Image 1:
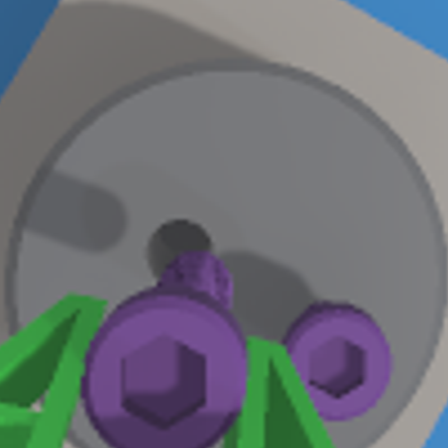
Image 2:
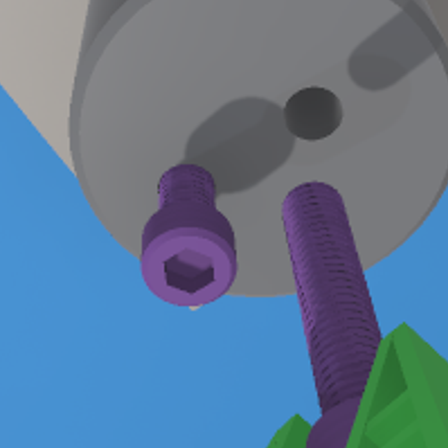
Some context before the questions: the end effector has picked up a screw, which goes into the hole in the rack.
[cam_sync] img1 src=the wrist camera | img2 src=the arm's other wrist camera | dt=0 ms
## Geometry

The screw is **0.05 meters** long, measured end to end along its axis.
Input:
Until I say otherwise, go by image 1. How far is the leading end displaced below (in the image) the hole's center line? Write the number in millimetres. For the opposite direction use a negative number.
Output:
1
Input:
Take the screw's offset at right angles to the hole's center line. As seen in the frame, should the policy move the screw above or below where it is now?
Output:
Above
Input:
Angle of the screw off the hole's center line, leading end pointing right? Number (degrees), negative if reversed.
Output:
1
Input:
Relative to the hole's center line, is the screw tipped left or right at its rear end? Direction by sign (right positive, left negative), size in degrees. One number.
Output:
-1
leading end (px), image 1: (196, 285)
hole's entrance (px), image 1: (179, 252)
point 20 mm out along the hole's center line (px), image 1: (172, 275)
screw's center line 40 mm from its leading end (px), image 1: (172, 356)
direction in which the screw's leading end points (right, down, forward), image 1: [-0.10, 0.06, 0.99]
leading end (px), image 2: (312, 207)
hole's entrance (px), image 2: (313, 114)
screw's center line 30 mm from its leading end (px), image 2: (348, 359)
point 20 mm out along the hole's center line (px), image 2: (329, 190)
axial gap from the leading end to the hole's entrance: 21 mm
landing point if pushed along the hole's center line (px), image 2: (297, 126)
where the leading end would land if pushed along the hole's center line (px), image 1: (200, 260)
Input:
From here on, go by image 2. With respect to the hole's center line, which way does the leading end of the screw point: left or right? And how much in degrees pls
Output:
left, 1°
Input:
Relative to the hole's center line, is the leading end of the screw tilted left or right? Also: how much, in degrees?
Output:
left, 1°
